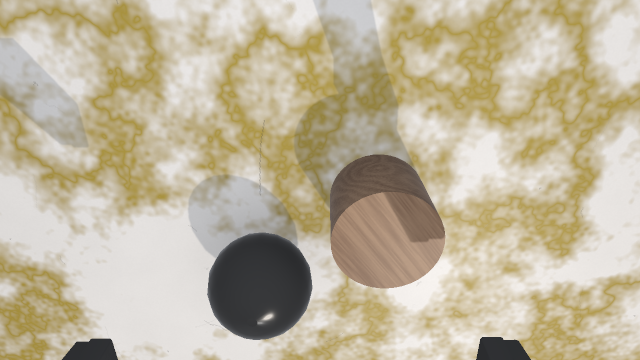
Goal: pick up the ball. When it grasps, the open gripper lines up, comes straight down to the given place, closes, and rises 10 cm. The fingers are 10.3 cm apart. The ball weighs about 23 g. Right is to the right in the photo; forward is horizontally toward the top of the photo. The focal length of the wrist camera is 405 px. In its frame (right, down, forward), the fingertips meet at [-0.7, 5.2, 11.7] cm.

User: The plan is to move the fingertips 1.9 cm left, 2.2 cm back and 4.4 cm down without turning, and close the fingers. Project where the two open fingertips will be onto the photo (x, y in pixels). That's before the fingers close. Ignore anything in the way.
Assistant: [134, 309] and [384, 308]

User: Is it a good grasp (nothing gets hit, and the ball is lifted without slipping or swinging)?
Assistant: Yes.

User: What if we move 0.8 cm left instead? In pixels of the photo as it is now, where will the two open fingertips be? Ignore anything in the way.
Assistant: [93, 358] and [448, 358]

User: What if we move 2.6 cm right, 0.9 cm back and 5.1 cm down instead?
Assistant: [243, 275] and [495, 273]

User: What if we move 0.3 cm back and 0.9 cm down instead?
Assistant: [134, 341] and [464, 340]

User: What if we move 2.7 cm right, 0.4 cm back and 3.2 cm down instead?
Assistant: [235, 296] and [519, 294]

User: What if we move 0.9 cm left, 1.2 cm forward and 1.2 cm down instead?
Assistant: [99, 297] and [438, 295]
